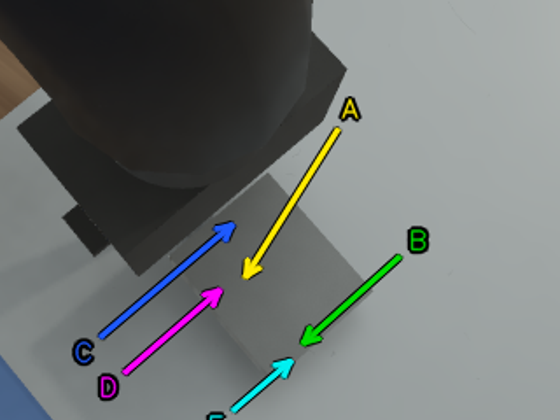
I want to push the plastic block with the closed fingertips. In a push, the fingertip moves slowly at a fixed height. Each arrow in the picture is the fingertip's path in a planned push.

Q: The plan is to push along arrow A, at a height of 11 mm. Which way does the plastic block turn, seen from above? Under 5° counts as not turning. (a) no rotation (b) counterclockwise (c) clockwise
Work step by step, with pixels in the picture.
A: The push goes from (337, 130) to (246, 276).
In the picture, it goes mostly down.
The center of mass is at (267, 278).
The push's line passes left of the center of mass.
Pushing down, left of the center of mass, turns it counterclockwise.
Answer: b
